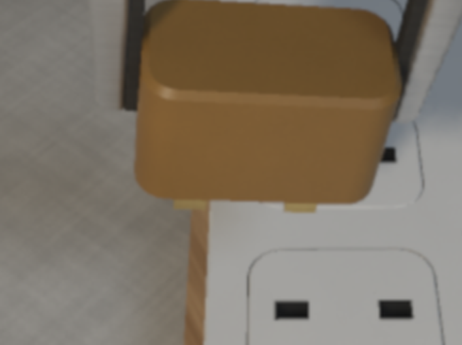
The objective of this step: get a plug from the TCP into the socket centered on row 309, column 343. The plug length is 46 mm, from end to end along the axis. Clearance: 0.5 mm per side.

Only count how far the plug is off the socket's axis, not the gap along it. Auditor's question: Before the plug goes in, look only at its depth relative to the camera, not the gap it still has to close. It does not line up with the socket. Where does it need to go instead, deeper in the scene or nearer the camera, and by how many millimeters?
Nearer the camera, 5.1 mm

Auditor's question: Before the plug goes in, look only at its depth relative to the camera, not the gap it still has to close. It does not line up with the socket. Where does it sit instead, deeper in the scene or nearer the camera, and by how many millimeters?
Deeper in the scene, 5.1 mm

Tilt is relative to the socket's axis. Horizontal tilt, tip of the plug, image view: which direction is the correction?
Right

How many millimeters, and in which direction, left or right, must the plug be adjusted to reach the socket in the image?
21.2 mm, right

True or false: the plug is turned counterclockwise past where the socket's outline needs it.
True

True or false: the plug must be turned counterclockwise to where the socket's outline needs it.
False

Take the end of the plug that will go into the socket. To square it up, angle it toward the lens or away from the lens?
Toward the lens

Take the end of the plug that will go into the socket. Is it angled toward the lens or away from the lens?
Away from the lens

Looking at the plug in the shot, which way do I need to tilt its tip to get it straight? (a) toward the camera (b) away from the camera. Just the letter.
a
